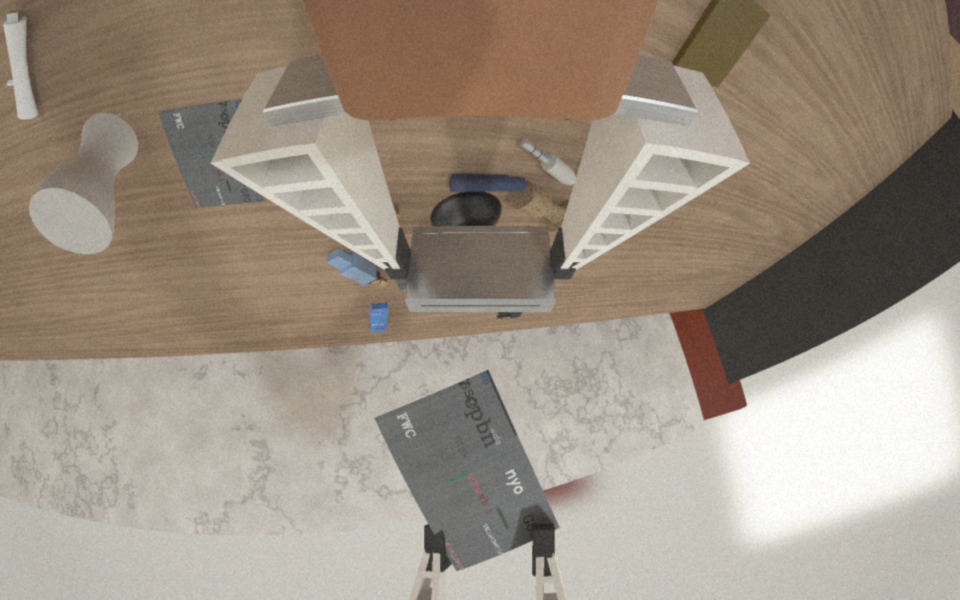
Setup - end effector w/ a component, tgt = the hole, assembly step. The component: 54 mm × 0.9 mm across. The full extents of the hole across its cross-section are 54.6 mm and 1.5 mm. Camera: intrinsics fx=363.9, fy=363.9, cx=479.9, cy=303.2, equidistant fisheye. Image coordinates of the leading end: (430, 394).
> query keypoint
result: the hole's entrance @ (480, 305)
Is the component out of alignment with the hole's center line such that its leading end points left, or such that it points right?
left

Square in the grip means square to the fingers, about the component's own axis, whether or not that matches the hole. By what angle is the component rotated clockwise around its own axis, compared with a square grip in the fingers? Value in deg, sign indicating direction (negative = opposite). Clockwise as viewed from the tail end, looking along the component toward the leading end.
16

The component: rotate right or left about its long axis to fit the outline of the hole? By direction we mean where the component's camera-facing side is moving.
left

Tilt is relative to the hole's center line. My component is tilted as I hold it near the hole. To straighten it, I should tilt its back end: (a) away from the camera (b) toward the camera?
b

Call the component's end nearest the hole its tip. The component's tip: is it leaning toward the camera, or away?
toward

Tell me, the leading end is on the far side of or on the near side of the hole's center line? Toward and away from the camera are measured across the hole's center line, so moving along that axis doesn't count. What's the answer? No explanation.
far side

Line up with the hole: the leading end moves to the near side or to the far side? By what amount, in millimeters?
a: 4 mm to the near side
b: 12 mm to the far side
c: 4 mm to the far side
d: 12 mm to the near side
a

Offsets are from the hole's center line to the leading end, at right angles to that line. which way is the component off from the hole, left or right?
left

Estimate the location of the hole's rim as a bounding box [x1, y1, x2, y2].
[422, 304, 538, 306]

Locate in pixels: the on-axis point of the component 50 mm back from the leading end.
(477, 493)

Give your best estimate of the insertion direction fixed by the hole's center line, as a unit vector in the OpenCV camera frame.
[0.00, -0.91, 0.42]

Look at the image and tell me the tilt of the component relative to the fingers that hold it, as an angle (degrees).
31 deg

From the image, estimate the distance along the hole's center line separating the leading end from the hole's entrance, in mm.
40 mm

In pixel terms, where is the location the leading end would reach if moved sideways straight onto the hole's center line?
(480, 393)

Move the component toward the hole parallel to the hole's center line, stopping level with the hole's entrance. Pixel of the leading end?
(434, 308)

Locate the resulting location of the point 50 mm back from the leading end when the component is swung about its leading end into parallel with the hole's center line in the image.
(428, 511)
